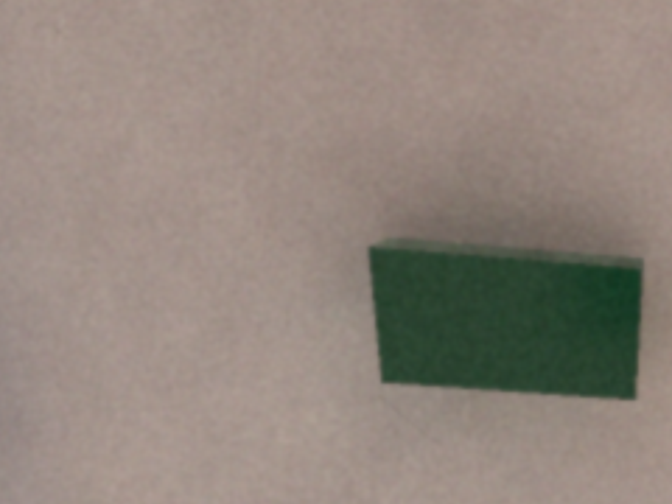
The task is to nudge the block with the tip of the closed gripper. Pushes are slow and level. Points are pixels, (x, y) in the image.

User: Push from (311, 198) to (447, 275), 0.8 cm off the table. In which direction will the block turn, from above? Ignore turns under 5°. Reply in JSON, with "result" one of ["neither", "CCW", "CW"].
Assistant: {"result": "neither"}
